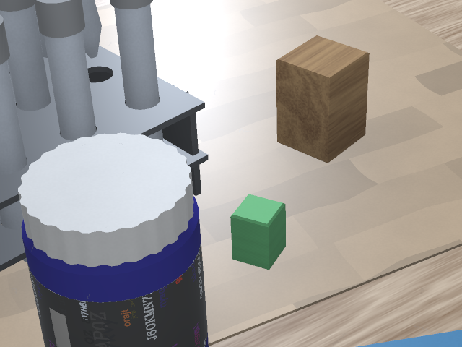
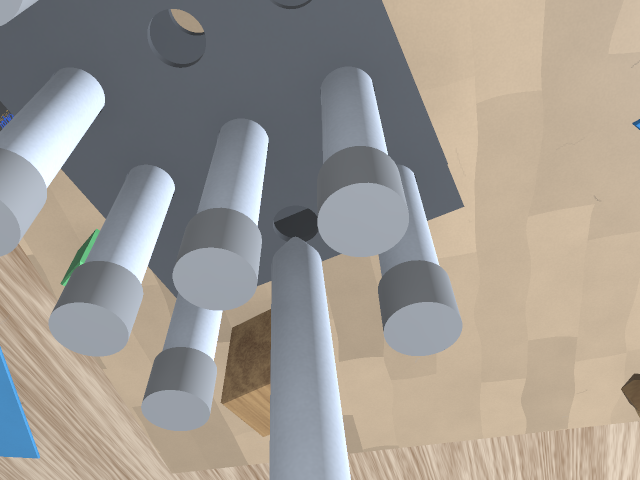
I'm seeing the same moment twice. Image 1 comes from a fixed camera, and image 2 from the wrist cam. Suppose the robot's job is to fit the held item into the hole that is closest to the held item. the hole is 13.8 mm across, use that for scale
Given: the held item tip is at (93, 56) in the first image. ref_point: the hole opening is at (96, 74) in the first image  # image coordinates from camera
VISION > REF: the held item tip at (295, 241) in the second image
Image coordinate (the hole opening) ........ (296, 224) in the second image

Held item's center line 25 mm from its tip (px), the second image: (298, 292)
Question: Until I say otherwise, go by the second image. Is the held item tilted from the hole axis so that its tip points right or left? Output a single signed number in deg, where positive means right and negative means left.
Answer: -3
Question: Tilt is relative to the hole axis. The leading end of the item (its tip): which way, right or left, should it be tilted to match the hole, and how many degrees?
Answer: Right, 3°
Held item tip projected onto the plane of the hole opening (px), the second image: (296, 224)
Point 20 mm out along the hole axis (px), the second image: (294, 269)
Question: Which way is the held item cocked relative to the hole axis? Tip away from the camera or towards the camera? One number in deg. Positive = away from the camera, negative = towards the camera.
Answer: 8
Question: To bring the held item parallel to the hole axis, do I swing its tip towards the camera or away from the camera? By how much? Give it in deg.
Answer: 8° towards
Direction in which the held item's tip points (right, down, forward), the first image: [0.19, 0.81, 0.55]
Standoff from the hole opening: 8.4 mm
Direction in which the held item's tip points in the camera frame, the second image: [-0.05, -0.50, 0.87]
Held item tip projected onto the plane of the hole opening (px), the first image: (96, 74)
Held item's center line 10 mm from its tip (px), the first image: (86, 33)
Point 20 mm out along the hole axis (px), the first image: (90, 29)
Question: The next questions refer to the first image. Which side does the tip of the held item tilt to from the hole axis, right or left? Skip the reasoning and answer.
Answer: Right
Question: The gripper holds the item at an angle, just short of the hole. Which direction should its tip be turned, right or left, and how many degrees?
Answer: Left, 8 degrees
